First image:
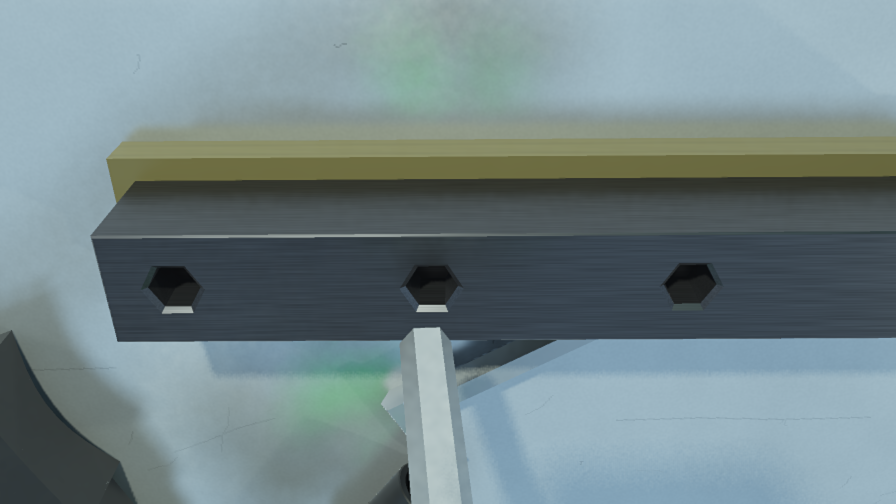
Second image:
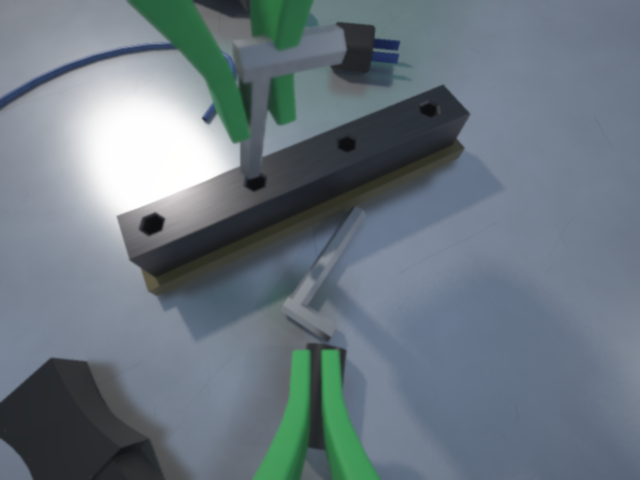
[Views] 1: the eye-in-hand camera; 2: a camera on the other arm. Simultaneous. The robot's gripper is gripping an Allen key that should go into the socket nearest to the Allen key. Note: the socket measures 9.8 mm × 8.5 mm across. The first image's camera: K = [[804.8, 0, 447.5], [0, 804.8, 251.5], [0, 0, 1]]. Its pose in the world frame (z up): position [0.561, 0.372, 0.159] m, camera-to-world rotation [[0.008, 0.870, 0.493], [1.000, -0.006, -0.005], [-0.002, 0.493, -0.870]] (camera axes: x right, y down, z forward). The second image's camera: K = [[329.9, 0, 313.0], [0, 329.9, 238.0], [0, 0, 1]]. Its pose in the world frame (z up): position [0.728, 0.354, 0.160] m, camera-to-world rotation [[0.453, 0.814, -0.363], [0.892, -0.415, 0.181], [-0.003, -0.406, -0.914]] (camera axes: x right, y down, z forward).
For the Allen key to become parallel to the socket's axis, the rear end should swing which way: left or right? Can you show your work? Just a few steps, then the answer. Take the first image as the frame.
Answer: Tip at (425, 340)
30 mm back along its center line: (441, 498)
If it were straight, that would be at (419, 465)
The difference has a component of 24.0 px right
At about 6.97 px/mm, that's 24.0 / 6.97 = 3.4 mm
Its rear end leans asin(3.4 / 30) = 7° that way, so its tip points left
Answer: Left

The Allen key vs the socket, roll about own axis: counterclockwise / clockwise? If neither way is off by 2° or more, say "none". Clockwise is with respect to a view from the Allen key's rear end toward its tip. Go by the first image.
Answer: Clockwise

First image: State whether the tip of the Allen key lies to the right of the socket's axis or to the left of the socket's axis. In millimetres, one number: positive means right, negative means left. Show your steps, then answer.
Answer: Tip at (425, 340), socket at (431, 288)
Gap along the axis ≈ 12.5 mm
Pushed straight in, it lands at (426, 300)
Its miss has a component of 4.2 px left
Scale that way ≈ 5.38 px/mm
Offset = 4.2 / 5.38 = 0.8 mm
Answer: -0.8

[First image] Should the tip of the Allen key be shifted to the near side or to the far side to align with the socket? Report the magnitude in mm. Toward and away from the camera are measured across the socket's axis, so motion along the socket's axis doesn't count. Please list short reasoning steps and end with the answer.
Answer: The first image: tip at (425, 340), socket at (431, 288)
The second image: tip at (250, 169), socket at (255, 181)
Let g be the gap along the axis, d the offset away from the first image's camera, and s the offset to the right in the first image
s ≈ -0.8 mm
In the first image it looks 9.0 mm out along the axis: 0.53 g + 0.85 d = 9.0
In the second image it looks 4.9 mm out along the axis: 0.57 g - 0.81 d + 0.09 s = 4.9
Solving: g = 12.6 mm, d = 2.7 mm
Answer: 2.7 mm to the near side

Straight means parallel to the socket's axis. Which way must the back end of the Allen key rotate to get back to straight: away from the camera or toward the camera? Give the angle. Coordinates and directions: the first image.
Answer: Toward the camera, 15°

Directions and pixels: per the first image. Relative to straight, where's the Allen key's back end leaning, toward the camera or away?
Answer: It's leaning away from the camera.
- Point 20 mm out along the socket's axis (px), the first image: (429, 353)
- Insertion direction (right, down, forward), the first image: [0.00, -0.49, 0.87]
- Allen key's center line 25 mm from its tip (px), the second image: (252, 139)
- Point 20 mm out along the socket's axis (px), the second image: (247, 152)
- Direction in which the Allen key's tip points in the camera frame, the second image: [-0.20, 0.22, 0.95]
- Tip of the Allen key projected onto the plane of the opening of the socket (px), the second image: (255, 186)
